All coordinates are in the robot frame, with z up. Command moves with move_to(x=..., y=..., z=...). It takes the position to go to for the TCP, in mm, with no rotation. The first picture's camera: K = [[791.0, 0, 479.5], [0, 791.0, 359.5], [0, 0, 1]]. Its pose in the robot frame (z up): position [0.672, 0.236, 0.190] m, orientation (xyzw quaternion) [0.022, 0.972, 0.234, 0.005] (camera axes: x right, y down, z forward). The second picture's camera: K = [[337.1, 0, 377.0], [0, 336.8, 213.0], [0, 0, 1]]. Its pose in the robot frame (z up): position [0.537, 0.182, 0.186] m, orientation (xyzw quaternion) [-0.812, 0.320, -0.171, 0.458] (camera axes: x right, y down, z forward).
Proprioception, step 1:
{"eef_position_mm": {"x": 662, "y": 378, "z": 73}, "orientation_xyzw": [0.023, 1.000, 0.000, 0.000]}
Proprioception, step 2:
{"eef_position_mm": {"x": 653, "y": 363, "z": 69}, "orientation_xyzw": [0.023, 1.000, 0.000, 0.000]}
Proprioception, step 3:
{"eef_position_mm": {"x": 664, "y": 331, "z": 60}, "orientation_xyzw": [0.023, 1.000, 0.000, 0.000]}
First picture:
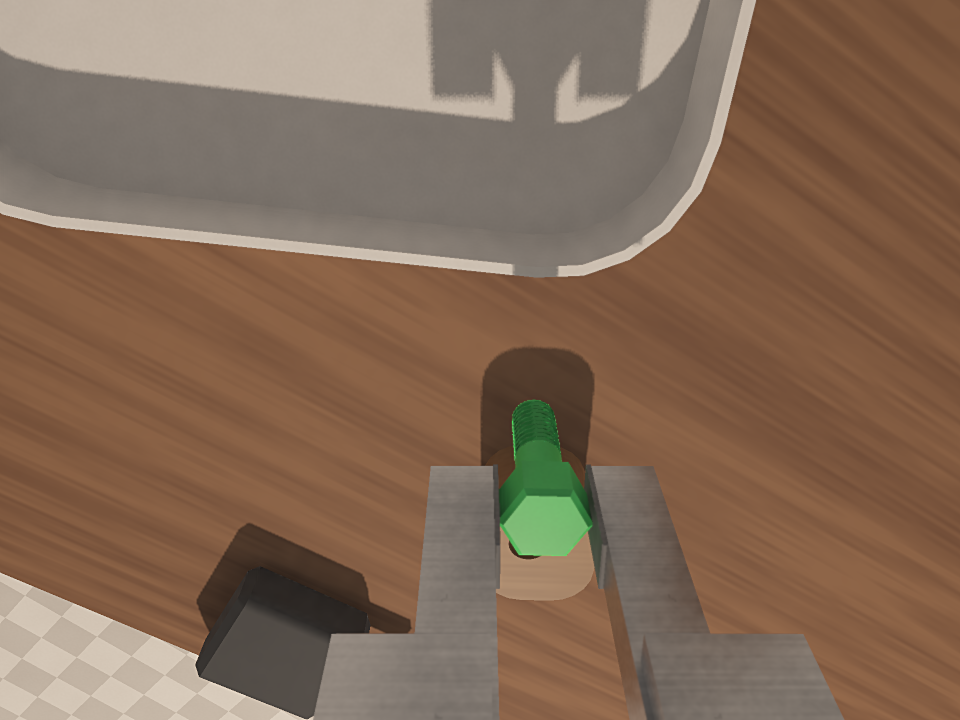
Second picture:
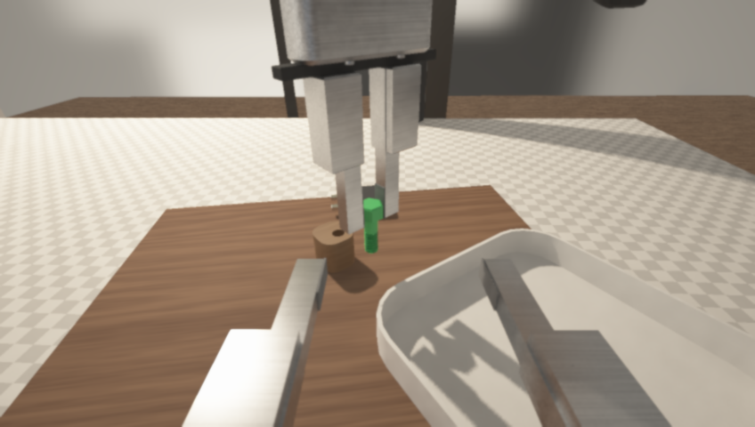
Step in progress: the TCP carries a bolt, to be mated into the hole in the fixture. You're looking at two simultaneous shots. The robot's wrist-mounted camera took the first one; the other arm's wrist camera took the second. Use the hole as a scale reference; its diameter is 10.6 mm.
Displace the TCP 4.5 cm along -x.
move_to(x=619, y=331, z=60)

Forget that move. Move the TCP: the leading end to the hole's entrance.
move_to(x=665, y=374, z=53)

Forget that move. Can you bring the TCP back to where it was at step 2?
move_to(x=653, y=363, z=69)
